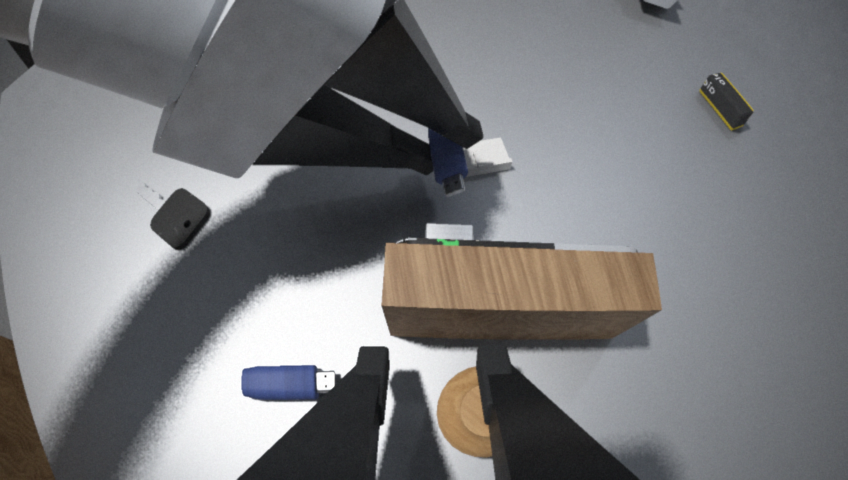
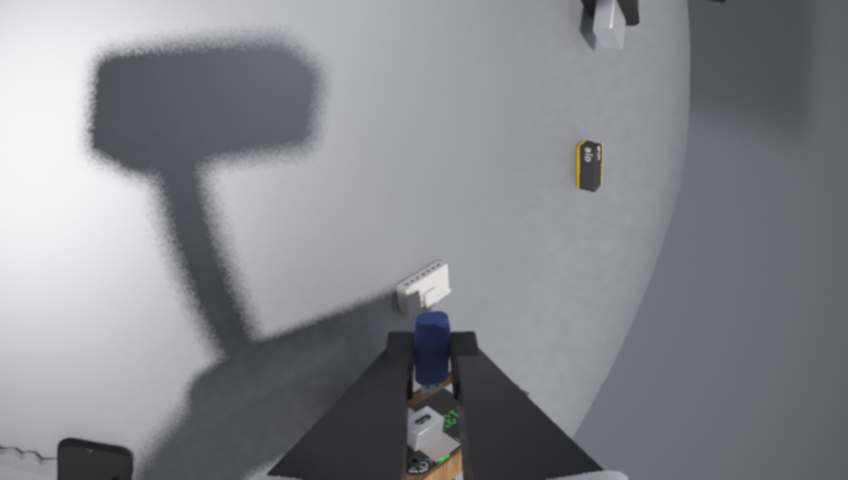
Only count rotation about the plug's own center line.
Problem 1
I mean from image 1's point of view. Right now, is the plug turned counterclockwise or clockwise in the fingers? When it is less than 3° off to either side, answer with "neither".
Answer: clockwise
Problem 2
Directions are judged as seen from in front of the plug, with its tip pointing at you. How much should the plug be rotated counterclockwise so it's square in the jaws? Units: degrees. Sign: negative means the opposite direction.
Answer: 15.9
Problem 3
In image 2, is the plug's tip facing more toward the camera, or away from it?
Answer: away
